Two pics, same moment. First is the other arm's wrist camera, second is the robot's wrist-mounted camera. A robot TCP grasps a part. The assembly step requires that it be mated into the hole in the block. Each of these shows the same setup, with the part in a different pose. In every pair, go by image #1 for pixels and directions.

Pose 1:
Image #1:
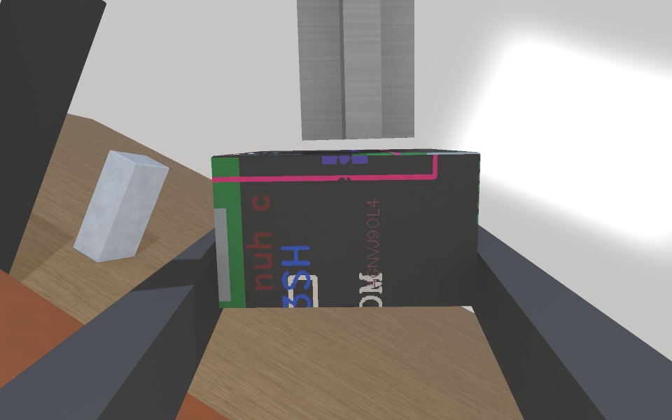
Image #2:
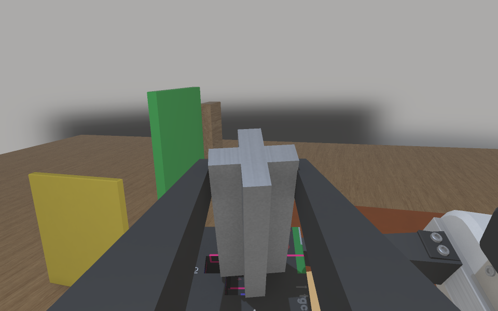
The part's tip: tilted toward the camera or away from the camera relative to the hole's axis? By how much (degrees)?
0°
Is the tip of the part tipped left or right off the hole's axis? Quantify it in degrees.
1° right
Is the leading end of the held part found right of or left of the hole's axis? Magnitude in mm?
2.1 mm left
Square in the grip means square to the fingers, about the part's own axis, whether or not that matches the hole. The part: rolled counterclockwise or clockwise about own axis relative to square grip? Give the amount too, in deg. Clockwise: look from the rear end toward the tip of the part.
5° counterclockwise
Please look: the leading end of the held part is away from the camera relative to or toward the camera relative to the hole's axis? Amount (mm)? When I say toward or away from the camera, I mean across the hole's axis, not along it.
6.5 mm toward
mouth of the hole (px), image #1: (365, 150)

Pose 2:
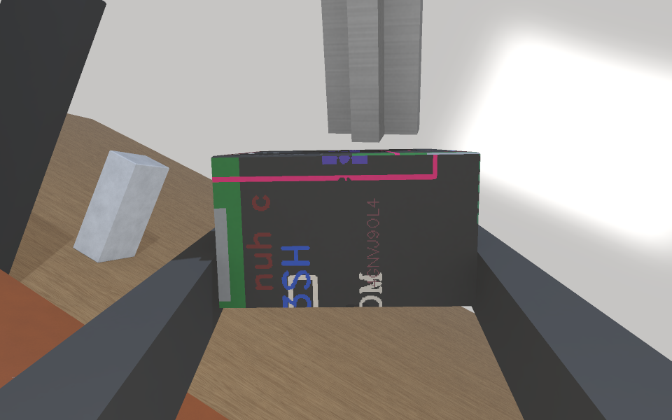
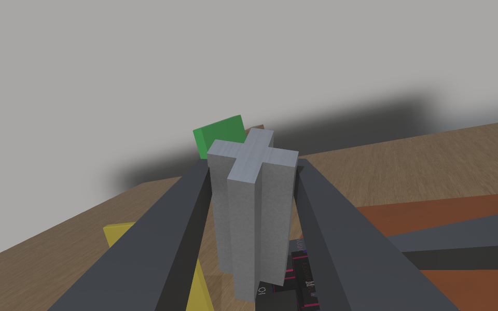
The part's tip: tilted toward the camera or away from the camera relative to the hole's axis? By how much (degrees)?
15° away
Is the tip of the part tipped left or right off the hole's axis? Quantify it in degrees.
1° right
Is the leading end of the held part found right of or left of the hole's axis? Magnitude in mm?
2.1 mm right
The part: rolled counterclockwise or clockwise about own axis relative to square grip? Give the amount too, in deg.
14° clockwise
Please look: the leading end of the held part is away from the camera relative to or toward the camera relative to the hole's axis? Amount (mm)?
19.1 mm away
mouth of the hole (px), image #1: (365, 150)

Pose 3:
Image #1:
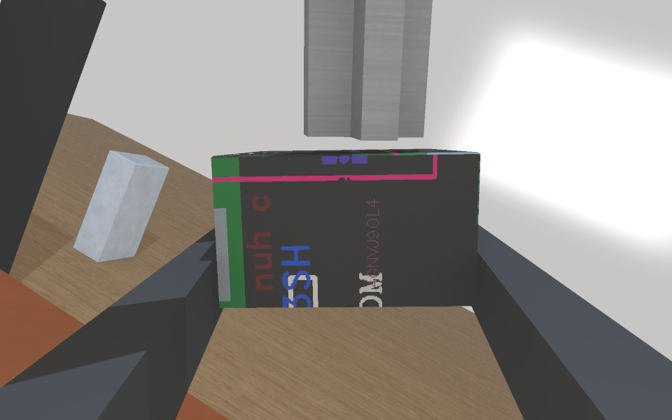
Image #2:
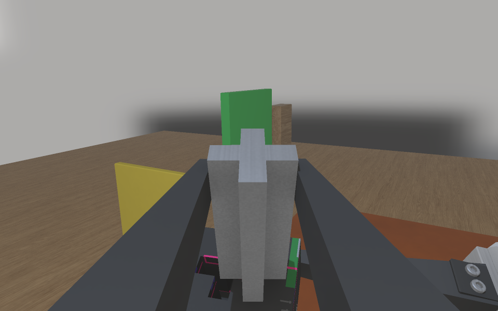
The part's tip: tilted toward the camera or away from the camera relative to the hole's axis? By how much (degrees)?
5° away
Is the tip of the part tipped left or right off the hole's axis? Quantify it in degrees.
2° left
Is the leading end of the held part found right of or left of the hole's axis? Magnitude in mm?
0.7 mm left
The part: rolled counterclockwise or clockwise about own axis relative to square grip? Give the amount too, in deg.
0°
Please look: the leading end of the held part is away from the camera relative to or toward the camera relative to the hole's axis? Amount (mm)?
11.5 mm toward
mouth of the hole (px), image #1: (365, 150)

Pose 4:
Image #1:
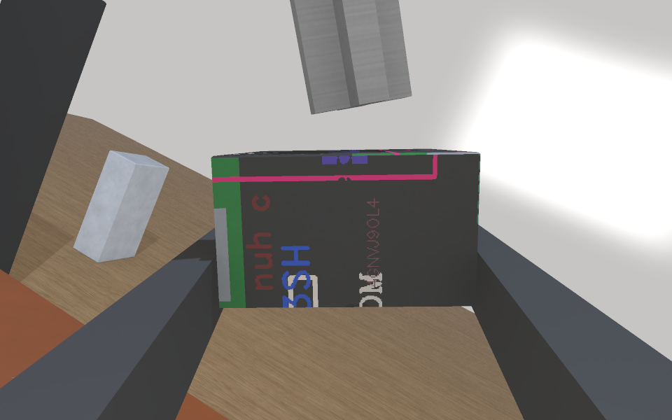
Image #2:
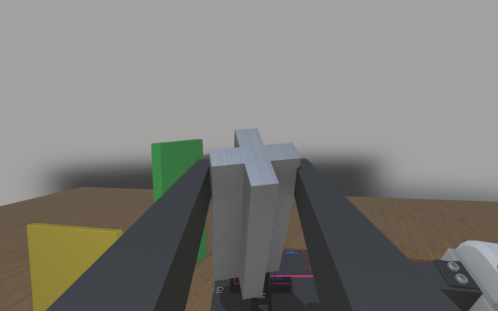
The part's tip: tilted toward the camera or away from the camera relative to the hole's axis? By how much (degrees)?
4° away
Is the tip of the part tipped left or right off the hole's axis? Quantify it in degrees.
9° right
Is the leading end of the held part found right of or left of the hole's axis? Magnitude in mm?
1.2 mm left
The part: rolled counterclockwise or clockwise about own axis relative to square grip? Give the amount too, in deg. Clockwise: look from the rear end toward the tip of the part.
12° counterclockwise
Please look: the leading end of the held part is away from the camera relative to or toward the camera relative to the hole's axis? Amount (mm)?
6.0 mm away
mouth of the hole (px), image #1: (365, 150)

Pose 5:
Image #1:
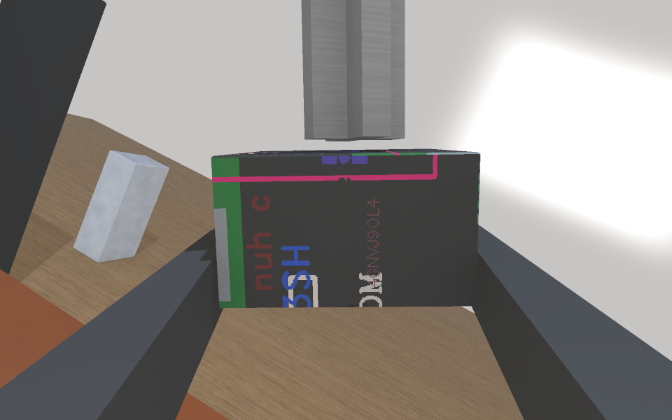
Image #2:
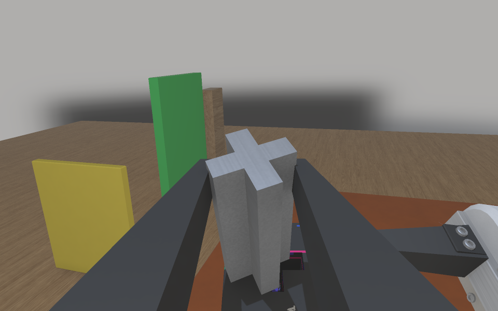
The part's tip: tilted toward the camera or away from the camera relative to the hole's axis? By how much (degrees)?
2° toward
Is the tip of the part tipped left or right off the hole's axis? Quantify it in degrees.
0°
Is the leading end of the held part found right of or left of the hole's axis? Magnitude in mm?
2.7 mm left
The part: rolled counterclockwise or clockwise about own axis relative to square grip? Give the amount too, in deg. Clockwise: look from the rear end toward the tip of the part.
22° counterclockwise
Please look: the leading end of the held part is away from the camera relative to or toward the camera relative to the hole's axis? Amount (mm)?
6.1 mm away
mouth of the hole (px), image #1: (365, 150)

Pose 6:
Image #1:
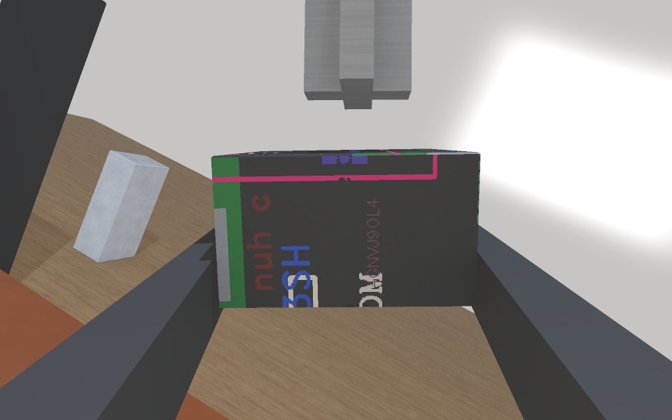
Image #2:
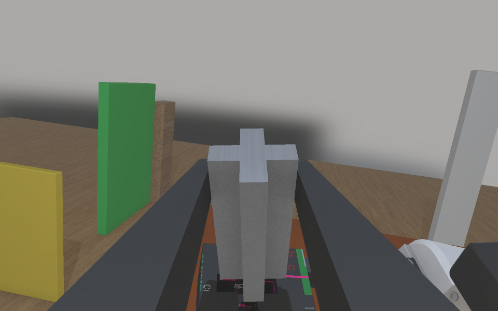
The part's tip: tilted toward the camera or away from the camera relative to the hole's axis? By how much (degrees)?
11° toward
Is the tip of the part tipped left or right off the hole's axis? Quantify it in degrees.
1° left
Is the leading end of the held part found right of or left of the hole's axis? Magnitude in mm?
2.0 mm left
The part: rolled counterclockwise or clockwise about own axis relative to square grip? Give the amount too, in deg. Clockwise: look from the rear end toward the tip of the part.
1° counterclockwise
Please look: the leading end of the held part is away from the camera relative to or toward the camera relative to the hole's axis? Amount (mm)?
0.1 mm away
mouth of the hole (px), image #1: (365, 150)
